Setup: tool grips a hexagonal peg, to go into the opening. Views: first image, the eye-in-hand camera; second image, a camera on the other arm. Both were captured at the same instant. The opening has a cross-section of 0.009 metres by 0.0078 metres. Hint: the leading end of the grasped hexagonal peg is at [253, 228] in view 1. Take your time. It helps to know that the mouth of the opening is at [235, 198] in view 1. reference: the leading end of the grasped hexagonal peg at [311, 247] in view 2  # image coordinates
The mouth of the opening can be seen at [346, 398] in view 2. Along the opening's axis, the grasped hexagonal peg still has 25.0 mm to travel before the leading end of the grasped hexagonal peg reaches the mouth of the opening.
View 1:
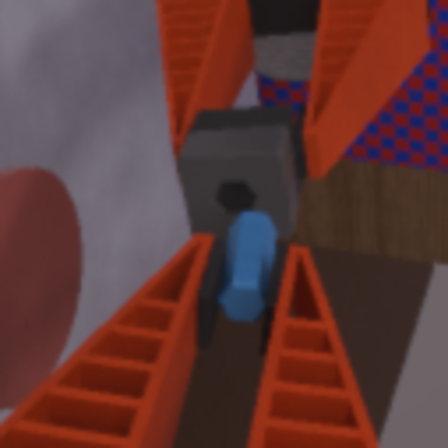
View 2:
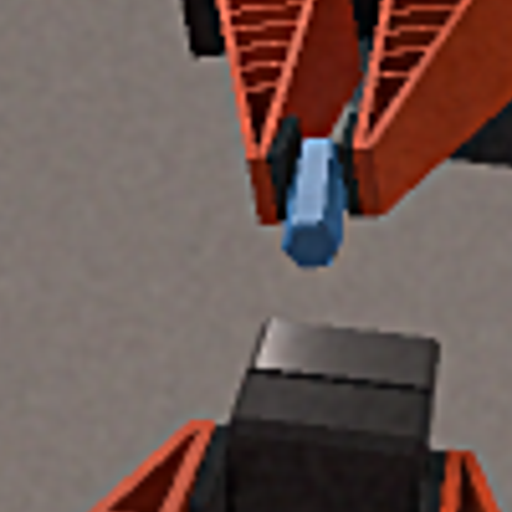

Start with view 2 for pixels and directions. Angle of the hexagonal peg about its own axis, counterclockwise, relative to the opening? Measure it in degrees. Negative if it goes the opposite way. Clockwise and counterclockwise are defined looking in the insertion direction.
-12

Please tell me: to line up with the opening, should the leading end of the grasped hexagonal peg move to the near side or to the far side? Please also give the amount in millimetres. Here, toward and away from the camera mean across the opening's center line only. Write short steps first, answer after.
View 2: tip at [311, 247], opening at [346, 398]
View 1: tip at [253, 228], opening at [235, 198]
Let g be the gap along the axis, d the offset away from view 2's camera, and s the offset to the right in view 2
s ≈ -9.7 mm
In view 2 it looks 19.4 mm out along the axis: 0.54 g - 0.84 d - 0.04 s = 19.4
In view 1 it looks 4.3 mm out along the axis: 0.53 g + 0.71 d + 0.46 s = 4.3
Solving: g = 25.2 mm, d = -6.5 mm
So: 6.5 mm to the far side

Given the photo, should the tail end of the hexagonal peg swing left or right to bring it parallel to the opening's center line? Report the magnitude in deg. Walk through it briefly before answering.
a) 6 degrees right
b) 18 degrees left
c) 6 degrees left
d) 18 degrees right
Tip at [311, 247]
20 mm back along its center line: [319, 178]
If it were straight, that would be at [330, 189]
The difference has a component of 13.3 px left
At about 6.65 px/mm, that's 13.3 / 6.65 = 2.0 mm
Its tail end leans asin(2.0 / 20) = 6° that way, so its tip points right
So: a
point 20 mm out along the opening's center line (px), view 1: [220, 251]
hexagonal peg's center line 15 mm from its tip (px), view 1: [248, 268]
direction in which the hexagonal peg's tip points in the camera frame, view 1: [0.04, -0.44, 0.90]
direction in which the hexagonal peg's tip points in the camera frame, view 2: [-0.03, 0.60, -0.80]
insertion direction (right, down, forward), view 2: [-0.11, 0.53, -0.84]
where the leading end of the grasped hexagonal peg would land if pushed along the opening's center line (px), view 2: [282, 336]
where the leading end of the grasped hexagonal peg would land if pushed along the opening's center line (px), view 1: [269, 162]

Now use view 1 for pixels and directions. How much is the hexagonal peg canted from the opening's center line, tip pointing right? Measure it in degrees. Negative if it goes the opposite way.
-3

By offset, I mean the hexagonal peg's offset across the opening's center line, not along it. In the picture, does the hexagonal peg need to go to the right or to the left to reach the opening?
It needs to go to the left.
